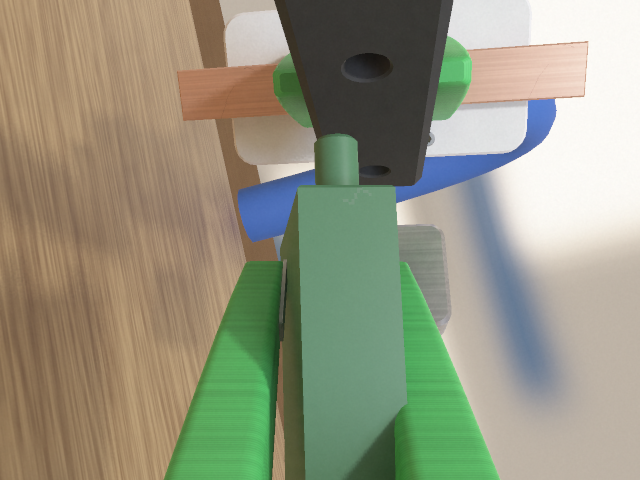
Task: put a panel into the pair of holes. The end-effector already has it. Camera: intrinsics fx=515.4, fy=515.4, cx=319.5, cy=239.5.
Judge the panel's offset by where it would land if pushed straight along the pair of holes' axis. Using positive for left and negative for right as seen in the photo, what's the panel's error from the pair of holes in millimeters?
+9.9 mm

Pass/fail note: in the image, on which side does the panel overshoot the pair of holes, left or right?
Left

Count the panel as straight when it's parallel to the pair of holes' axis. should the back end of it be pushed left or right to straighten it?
left

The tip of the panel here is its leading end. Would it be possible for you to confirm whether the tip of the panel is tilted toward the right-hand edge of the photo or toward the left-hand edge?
It is tilted toward the left-hand edge.

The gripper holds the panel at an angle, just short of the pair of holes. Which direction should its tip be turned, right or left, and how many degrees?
Right, 2 degrees

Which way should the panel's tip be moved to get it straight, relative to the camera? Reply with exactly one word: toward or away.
away

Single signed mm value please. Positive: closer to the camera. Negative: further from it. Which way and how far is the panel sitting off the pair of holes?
0.7

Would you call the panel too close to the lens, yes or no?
Yes
